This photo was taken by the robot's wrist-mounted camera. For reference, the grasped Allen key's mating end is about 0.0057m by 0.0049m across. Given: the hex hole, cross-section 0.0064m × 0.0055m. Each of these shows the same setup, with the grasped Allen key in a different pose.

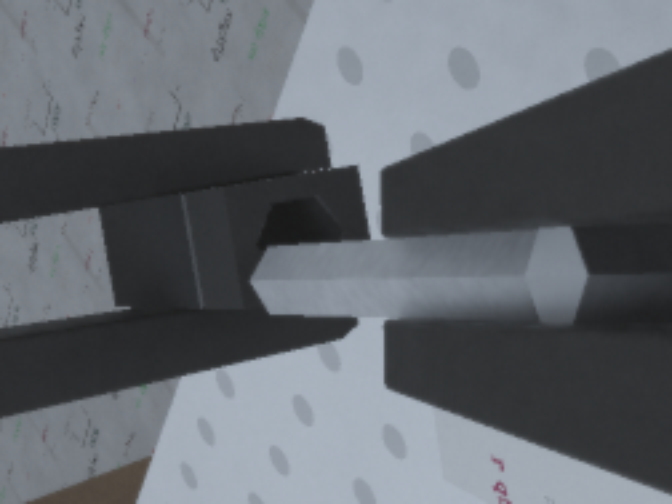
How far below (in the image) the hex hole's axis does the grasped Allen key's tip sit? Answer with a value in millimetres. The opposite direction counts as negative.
3
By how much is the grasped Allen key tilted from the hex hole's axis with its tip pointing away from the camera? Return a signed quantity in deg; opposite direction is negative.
0
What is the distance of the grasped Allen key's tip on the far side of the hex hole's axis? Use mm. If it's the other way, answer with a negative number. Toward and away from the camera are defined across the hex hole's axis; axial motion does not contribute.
-2
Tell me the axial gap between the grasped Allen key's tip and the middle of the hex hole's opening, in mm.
2

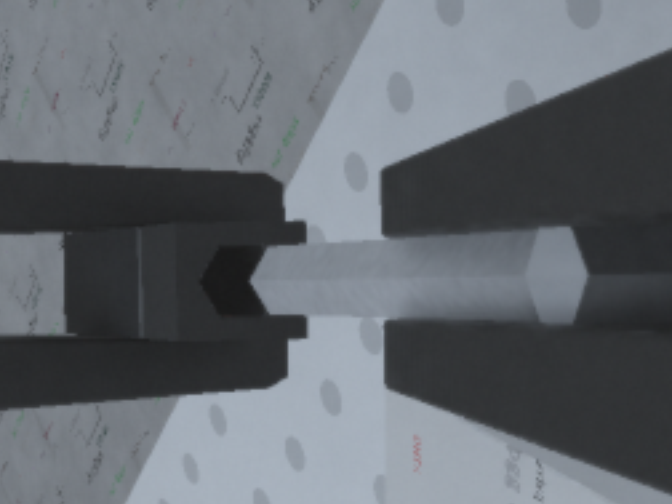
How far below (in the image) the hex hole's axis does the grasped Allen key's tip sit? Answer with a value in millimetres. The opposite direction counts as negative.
0
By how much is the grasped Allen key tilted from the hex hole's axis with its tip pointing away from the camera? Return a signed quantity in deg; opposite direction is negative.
0
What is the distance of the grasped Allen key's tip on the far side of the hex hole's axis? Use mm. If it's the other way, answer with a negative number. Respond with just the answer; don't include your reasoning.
0
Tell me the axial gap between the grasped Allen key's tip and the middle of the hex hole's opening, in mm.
8

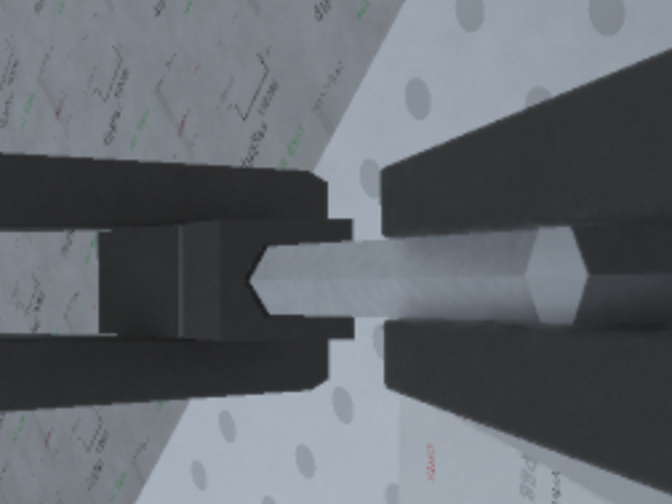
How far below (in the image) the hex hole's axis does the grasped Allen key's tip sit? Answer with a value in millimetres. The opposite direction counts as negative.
0
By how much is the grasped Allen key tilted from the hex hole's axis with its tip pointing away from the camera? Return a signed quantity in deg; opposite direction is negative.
0
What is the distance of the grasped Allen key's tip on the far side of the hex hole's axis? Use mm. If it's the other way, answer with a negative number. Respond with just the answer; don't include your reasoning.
-2
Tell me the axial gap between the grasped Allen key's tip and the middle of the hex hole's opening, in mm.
5

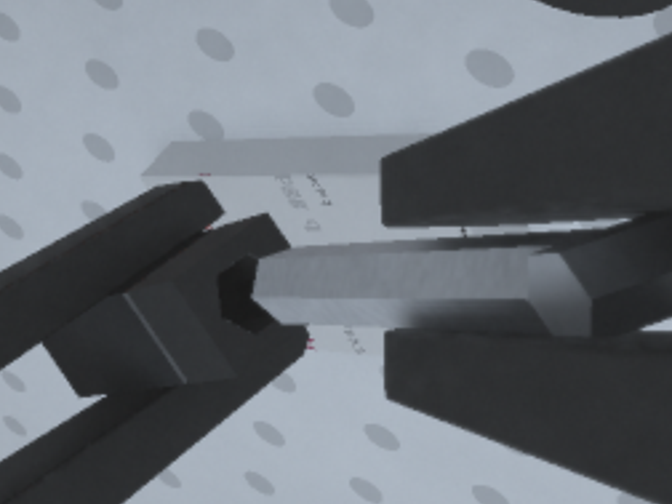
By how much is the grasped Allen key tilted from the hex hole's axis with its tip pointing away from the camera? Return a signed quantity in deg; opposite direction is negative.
9
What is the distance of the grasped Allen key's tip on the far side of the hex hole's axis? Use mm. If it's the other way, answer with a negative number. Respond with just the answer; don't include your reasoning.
-4
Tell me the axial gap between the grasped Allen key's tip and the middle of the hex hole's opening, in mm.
12

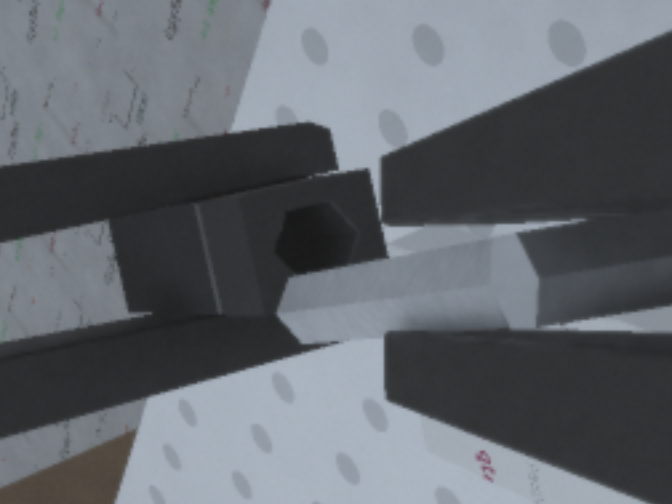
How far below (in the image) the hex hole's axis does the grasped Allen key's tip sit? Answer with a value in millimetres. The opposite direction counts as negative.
5
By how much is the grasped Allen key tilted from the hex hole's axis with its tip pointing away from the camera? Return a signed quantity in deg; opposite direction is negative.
7
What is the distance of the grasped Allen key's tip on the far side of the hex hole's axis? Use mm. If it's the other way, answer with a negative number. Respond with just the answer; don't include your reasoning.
-2
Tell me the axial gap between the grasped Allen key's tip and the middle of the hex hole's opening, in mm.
4
